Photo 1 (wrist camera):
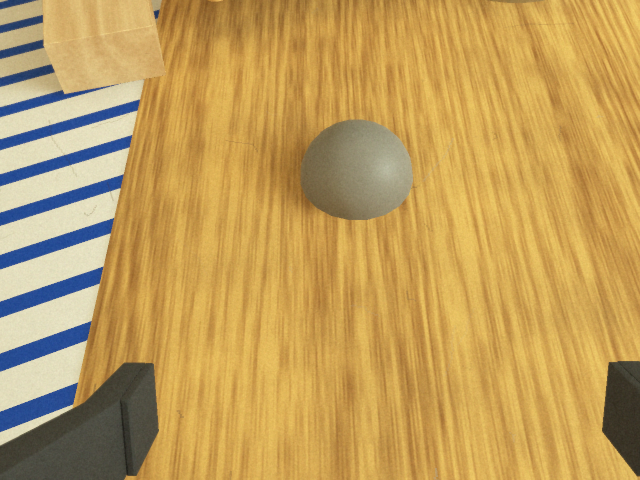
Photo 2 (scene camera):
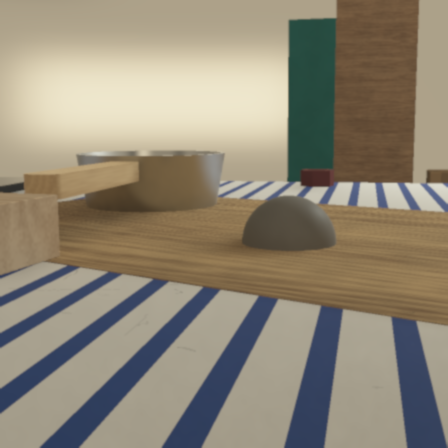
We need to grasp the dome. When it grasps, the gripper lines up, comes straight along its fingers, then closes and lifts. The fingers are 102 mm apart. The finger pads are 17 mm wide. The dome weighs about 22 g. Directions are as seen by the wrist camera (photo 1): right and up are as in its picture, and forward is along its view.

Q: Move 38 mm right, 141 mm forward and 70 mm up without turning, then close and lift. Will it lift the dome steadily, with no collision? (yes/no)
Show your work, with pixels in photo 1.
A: Open fingertips: (322, 165) and (552, 162)
Their height above the table: 11 mm
Way in: a finger hits the dome at (320, 186).
Answer: no
